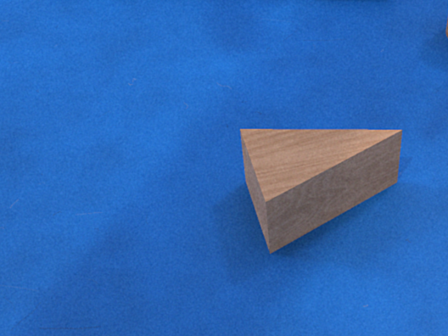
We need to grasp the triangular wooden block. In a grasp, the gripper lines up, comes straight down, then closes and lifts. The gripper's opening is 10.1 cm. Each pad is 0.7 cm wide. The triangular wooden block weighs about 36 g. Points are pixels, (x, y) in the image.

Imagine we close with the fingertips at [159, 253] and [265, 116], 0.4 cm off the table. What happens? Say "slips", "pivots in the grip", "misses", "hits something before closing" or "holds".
misses
